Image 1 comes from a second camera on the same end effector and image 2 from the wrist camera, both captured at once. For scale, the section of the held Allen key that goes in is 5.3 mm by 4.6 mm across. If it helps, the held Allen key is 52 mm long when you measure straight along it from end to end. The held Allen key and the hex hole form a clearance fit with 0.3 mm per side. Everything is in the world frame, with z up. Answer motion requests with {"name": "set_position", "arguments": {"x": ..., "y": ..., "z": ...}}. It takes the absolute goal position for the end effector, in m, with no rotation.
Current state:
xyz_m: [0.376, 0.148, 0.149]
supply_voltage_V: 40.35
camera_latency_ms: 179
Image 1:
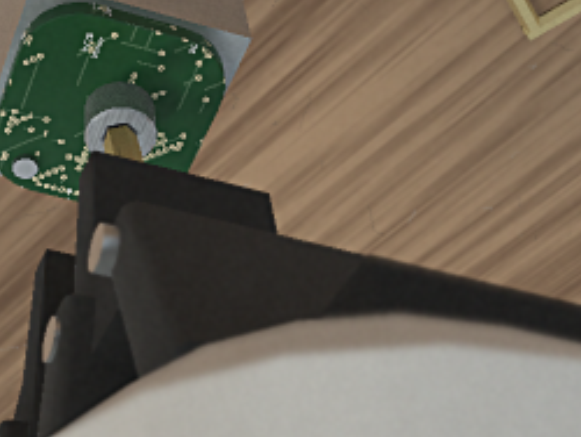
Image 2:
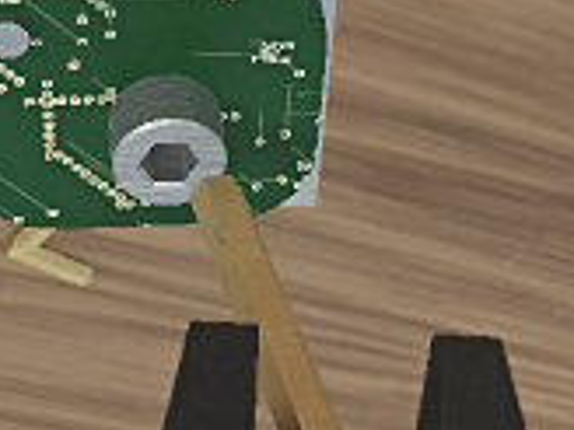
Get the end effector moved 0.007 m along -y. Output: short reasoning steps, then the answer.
Now at [0.376, 0.148, 0.149]
Move by [0.000, -0.007, 0.000]
x: 0.376 + 0.000 = 0.376
y: 0.148 - 0.007 = 0.141
z: 0.149 + 0.000 = 0.149
=> {"name": "set_position", "arguments": {"x": 0.376, "y": 0.141, "z": 0.149}}
